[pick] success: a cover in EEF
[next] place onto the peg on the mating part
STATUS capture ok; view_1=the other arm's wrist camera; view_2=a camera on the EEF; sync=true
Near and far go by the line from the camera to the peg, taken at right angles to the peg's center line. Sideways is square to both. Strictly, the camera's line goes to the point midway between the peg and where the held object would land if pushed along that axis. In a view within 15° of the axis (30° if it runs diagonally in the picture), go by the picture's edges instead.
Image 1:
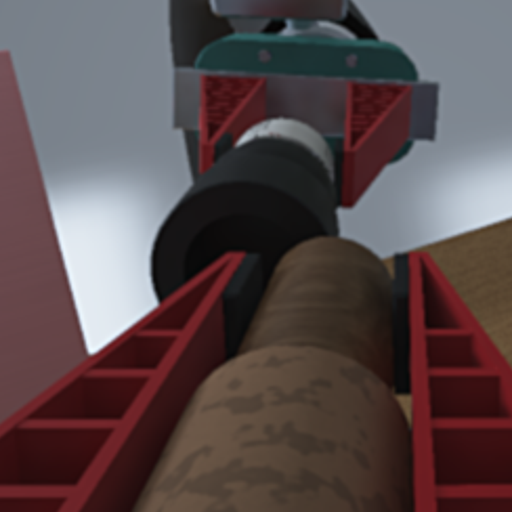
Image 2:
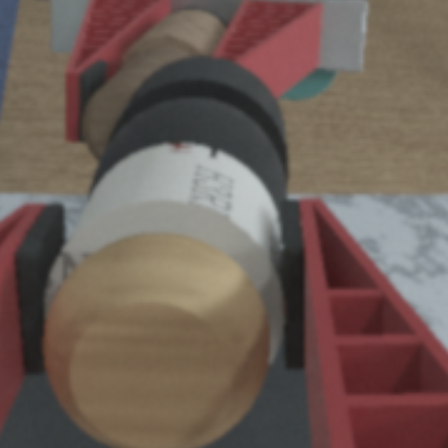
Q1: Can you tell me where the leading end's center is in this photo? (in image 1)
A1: (244, 271)
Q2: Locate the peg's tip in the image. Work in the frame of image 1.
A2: (333, 291)
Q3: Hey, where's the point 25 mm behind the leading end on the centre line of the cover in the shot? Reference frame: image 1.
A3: (260, 227)
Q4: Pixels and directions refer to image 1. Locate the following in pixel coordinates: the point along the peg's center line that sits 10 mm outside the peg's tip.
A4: (338, 270)
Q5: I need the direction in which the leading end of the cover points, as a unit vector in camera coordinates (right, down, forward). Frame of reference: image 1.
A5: [0.05, 0.23, -0.97]
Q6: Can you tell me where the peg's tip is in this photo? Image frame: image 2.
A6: (129, 131)
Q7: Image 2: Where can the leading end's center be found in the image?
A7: (204, 136)
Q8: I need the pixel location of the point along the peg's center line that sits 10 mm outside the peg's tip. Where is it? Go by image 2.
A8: (119, 144)
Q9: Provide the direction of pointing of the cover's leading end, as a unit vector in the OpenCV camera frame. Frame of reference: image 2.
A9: [-0.02, -0.25, 0.97]
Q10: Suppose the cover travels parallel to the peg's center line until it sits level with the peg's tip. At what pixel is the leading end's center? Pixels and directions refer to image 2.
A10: (207, 129)
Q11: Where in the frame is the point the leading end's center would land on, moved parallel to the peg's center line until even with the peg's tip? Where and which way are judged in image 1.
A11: (237, 283)
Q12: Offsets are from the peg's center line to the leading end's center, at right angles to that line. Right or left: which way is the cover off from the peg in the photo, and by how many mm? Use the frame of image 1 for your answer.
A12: Left, 14.9 mm
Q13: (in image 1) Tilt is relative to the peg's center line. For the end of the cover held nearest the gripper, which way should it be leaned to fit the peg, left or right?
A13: right
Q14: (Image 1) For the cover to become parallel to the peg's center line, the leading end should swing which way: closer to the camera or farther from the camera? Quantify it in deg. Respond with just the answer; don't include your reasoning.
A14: 1.4 degrees farther
